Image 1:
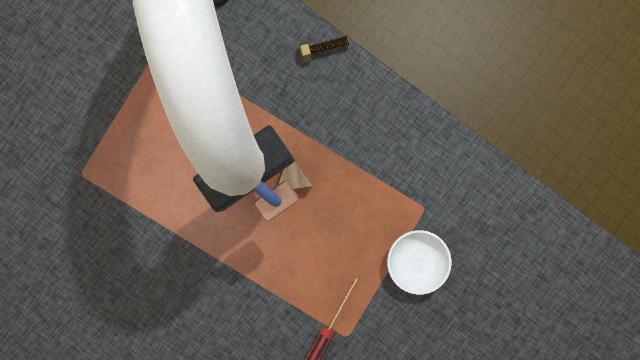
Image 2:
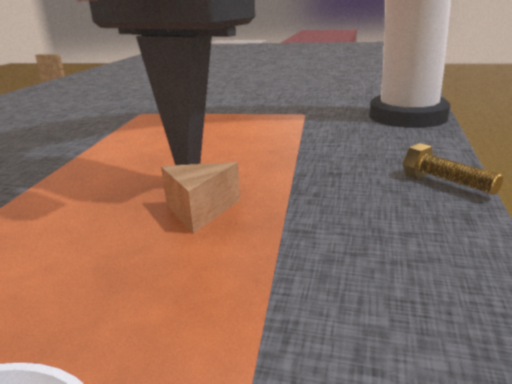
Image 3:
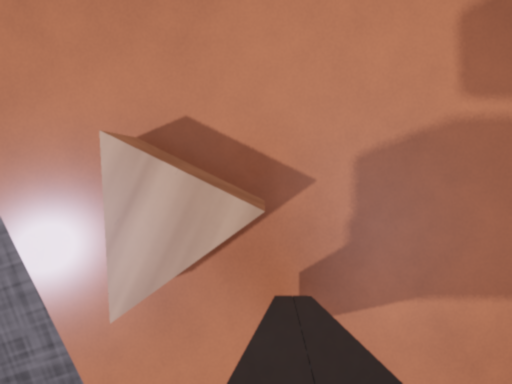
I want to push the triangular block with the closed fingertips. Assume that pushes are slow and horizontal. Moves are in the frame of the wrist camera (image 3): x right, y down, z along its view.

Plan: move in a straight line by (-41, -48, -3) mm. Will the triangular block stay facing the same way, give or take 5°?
No
